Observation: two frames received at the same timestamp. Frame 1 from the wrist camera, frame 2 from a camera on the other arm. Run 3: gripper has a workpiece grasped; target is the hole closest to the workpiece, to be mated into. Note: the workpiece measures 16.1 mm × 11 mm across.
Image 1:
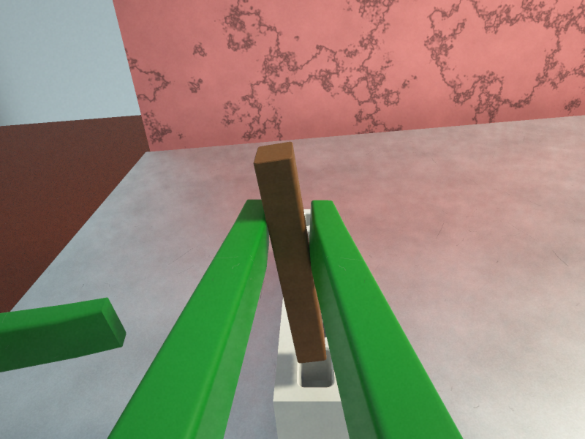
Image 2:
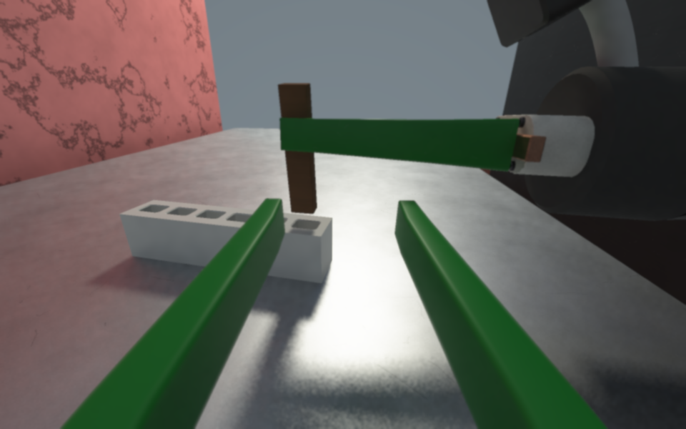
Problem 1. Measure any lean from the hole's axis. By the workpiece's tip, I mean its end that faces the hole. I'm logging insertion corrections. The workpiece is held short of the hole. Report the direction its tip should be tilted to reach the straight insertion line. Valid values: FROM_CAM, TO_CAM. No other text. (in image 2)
TO_CAM
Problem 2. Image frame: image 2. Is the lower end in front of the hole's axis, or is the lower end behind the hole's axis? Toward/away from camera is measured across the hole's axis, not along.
in front
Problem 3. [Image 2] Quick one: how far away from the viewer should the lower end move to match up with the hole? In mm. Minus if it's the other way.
1.1
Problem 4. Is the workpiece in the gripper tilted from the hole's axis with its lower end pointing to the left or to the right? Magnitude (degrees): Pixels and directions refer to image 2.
right, 2°
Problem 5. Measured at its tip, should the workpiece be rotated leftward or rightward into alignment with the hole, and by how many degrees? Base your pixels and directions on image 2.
Leftward, 2°
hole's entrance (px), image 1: (315, 366)
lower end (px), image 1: (311, 345)
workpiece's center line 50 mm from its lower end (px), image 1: (290, 236)
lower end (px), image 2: (304, 209)
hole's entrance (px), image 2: (305, 224)
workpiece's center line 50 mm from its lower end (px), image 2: (298, 136)
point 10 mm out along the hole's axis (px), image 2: (305, 211)
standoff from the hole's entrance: 11.4 mm
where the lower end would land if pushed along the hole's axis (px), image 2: (305, 224)
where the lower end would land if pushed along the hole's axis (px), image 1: (312, 365)
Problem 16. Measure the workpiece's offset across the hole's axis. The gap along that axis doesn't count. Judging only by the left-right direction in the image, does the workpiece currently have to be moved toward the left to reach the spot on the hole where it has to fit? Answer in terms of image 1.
No
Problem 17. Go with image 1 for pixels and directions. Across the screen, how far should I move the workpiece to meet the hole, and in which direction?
1.3 mm to the right
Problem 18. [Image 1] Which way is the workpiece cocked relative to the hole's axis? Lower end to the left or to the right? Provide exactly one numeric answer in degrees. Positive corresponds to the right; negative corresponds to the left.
6
